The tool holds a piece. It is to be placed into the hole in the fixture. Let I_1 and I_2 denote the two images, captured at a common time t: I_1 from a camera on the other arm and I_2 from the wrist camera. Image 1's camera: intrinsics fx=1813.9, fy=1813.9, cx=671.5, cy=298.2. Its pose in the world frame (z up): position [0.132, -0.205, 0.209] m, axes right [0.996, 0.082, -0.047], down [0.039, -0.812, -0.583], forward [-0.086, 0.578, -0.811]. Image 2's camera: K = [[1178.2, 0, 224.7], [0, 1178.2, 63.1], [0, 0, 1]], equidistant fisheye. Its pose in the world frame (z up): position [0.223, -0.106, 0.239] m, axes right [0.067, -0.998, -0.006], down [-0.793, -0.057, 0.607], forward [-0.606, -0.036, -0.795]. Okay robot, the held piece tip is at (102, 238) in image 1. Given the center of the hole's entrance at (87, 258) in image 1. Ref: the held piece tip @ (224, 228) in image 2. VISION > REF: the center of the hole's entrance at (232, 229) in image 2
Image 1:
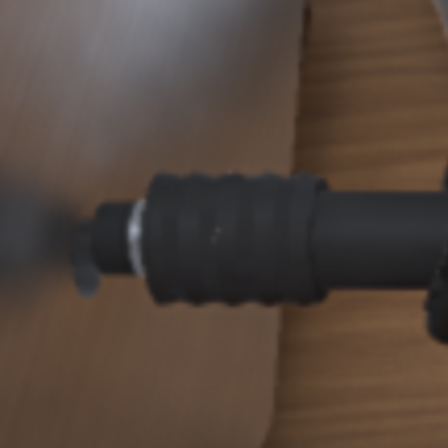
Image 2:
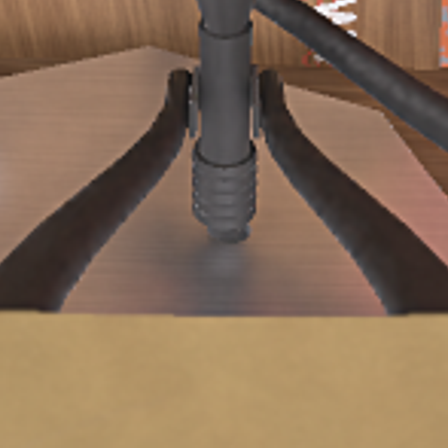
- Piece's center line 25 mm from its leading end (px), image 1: (394, 240)
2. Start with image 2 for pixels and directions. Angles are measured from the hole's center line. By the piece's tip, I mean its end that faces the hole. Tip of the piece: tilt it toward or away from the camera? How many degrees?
Away, 2°
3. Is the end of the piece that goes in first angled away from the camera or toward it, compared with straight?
toward
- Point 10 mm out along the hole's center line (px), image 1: (202, 259)
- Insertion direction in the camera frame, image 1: [-1.00, -0.01, 0.07]
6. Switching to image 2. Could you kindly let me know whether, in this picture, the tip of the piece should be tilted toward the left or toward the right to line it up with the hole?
The tip should be tilted toward the left.
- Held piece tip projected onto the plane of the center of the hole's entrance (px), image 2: (223, 233)
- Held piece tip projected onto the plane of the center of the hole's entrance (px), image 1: (88, 238)
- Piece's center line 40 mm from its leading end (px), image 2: (225, 47)
